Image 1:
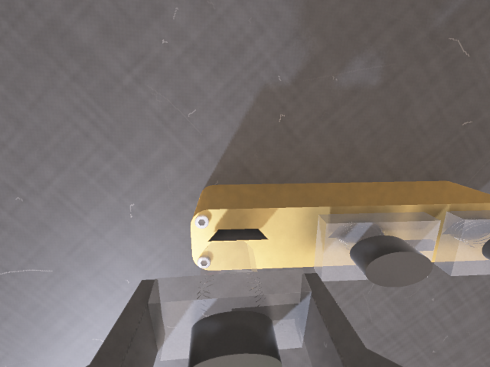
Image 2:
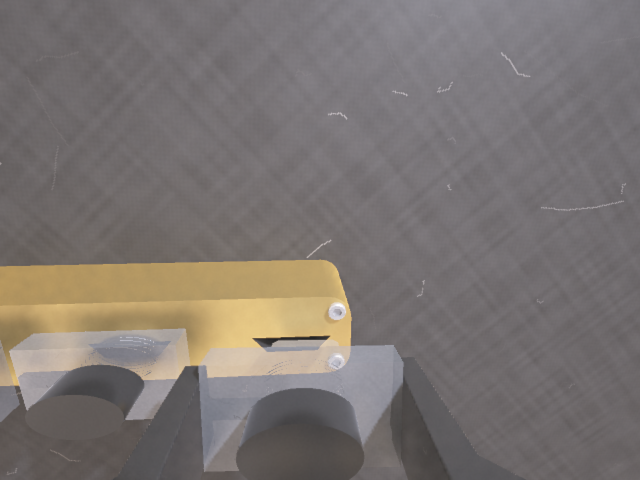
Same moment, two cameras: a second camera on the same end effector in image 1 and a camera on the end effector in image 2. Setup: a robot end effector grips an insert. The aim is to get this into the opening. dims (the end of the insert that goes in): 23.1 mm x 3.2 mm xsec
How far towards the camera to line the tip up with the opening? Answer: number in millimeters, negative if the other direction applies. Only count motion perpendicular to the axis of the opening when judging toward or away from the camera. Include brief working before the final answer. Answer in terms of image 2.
Image 2: tip at (305, 343), opening at (291, 344)
Image 1: tip at (227, 243), opening at (238, 234)
Let g be the gap along the axis, d the offset away from image 2's camera, and s the offset to the right in image 2
s ≈ 5.1 mm
In image 2 it looks -0.1 mm out along the axis: 0.55 g + 0.83 d - 0.03 s = -0.1
In image 1 it looks 3.7 mm out along the axis: 0.46 g - 0.88 d - 0.07 s = 3.7
Solving: g = 3.9 mm, d = -2.5 mm
=> -2.5
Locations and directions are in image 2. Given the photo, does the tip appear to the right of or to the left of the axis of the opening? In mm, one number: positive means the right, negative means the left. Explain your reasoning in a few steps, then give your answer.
Tip at (305, 343), opening at (291, 344)
Gap along the axis ≈ 3.9 mm
Pushed straight in, it lands at (305, 337)
Its miss has a component of 13.6 px to the right
Scale that way ≈ 2.68 px/mm
Offset = 13.6 / 2.68 = 5.1 mm
=> 5.1
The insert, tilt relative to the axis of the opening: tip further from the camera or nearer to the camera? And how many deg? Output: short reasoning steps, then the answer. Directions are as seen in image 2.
If it were straight, the insert would be seen about 33° from end-on
It's seen about 24° from end-on
Its tail end leans 33 - 24 = 9° nearer to the camera, so its tip points further from the camera
=> 9° further
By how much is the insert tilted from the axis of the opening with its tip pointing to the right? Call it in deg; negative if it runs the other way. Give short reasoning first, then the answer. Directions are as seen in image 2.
Tip at (305, 343)
50 mm back along its center line: (301, 445)
If it were straight, that would be at (310, 477)
The difference has a component of 9.6 px to the left
At about 4.69 px/mm, that's 9.6 / 4.69 = 2.0 mm
Its tail end leans asin(2.0 / 50) = 2° that way, so its tip points to the right
=> 2
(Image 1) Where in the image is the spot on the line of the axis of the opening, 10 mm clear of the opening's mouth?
(239, 245)
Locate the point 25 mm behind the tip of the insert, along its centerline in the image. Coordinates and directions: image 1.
(230, 286)
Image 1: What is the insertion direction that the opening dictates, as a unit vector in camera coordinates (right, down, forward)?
[-0.06, -0.27, 0.96]
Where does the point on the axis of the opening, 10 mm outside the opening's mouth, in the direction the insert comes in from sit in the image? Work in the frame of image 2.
(291, 360)
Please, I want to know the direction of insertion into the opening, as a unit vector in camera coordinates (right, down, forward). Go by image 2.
[-0.06, -0.27, 0.96]
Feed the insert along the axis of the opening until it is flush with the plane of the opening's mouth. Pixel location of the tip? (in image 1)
(227, 239)
